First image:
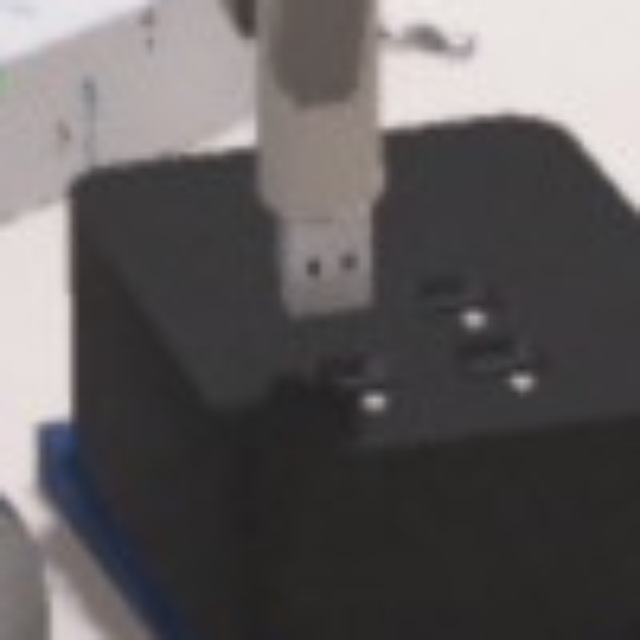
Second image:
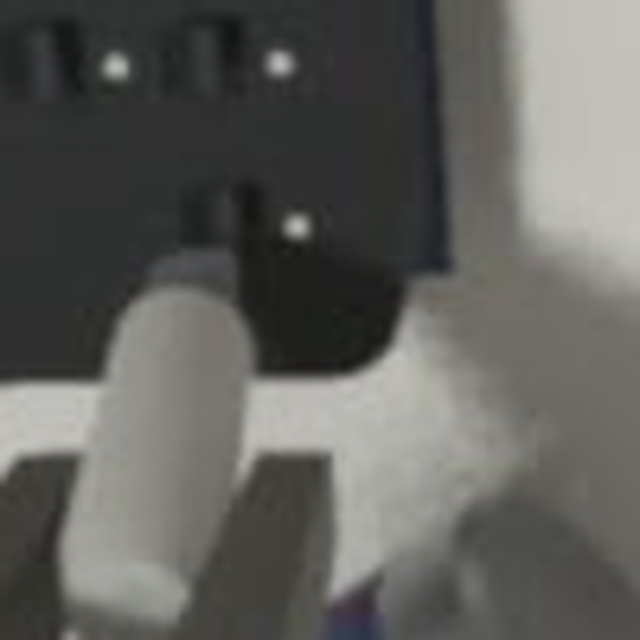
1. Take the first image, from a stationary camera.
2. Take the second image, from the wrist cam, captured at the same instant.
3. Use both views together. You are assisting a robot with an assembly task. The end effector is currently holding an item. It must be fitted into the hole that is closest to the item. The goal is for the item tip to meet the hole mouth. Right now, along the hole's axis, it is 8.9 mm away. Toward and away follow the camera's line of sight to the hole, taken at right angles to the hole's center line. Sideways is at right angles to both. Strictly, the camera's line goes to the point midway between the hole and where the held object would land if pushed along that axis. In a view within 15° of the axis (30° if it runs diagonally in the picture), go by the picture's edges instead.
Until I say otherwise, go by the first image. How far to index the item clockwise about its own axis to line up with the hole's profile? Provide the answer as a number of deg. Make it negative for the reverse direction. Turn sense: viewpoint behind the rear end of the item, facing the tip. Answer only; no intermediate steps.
-1

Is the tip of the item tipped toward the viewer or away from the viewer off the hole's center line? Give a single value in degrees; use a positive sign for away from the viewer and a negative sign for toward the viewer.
6

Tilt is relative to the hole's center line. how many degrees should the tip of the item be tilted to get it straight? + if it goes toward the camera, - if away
+6°
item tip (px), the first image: (321, 294)
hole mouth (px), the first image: (353, 375)
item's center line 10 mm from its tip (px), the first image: (320, 209)
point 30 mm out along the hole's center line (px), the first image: (352, 103)
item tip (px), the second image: (196, 291)
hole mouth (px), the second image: (224, 226)
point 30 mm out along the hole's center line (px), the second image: (157, 359)
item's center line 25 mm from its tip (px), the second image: (171, 423)
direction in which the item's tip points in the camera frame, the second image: [-0.10, -0.51, 0.85]
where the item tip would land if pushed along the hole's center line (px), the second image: (215, 255)
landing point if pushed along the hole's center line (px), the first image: (322, 373)

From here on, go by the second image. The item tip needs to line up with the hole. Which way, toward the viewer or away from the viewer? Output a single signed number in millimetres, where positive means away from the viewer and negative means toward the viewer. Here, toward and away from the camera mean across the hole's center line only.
-3
